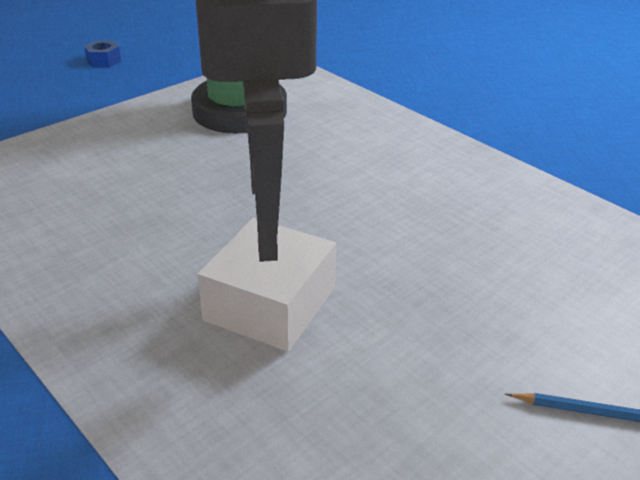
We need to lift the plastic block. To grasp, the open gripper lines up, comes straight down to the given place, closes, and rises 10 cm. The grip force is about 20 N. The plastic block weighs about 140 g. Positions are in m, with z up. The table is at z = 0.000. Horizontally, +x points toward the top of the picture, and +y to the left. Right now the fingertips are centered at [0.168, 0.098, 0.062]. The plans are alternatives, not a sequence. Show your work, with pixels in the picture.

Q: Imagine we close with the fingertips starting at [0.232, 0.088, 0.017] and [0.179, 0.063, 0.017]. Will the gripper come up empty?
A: Open fingertips: [285, 220] and [320, 268]
Their height above the table: 0.017 m
Way in: a finger hits the plastic block at [333, 246].
Answer: Yes.

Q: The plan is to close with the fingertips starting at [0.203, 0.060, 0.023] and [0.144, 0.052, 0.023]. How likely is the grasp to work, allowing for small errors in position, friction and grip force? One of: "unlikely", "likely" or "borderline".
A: Open fingertips: [325, 238] and [338, 295]
Their height above the table: 0.023 m
Way in: clear.
The fingers overlap it by 0.015 m from their tips.
They only catch its edge, so the first finger pushes it aside.
Answer: unlikely
